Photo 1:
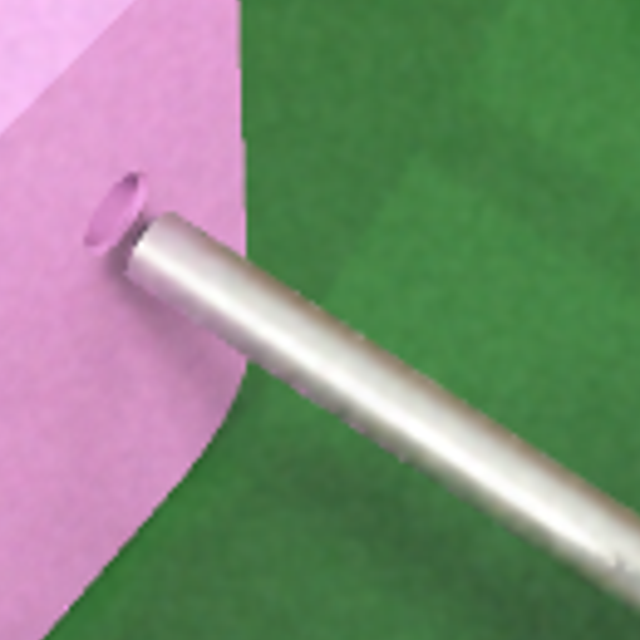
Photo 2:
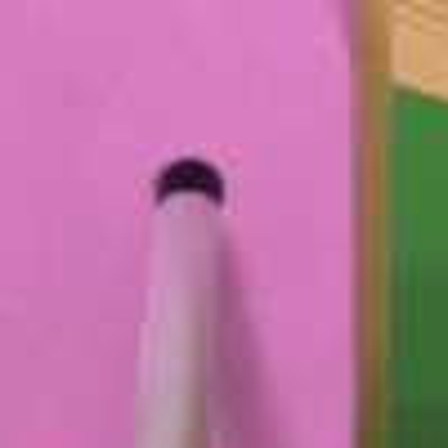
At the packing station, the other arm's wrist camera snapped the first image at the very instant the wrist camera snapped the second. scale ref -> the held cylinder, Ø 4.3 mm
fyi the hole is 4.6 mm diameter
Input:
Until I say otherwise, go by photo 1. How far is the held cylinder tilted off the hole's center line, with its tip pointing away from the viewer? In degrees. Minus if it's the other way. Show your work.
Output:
If it were straight, the held cylinder would be seen about 69° from end-on
It's seen about 74° from end-on
Its tail end leans 74 - 69 = 5° away from the viewer, so its tip points toward the viewer
Final answer: -5
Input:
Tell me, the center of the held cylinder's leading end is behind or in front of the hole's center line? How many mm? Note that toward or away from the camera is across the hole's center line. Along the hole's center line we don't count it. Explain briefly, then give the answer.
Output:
Photo 1: tip at (143, 239), hole at (116, 214)
Photo 2: tip at (189, 219), hole at (189, 195)
Let g be the gap along the axis, d the offset away from photo 1's camera, and s the offset downward in photo 1
s ≈ 0.3 mm
In photo 1 it looks 2.0 mm out along the axis: 0.93 g + 0.38 d = 2.0
In photo 2 it looks 1.5 mm out along the axis: 0.31 g + 0.75 d + 0.58 s = 1.5
Solving: g = 1.7 mm, d = 1.1 mm
Final answer: behind, 1.1 mm
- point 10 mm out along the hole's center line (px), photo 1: (265, 313)
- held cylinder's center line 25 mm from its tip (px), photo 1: (543, 503)
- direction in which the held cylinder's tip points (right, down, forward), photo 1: [-0.80, -0.52, 0.31]
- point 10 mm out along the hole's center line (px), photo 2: (177, 244)
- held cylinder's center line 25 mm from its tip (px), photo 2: (174, 393)
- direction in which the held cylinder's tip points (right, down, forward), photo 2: [0.05, -0.17, 0.98]
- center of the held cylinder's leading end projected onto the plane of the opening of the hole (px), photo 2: (191, 211)
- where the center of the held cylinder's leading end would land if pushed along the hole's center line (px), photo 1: (118, 223)
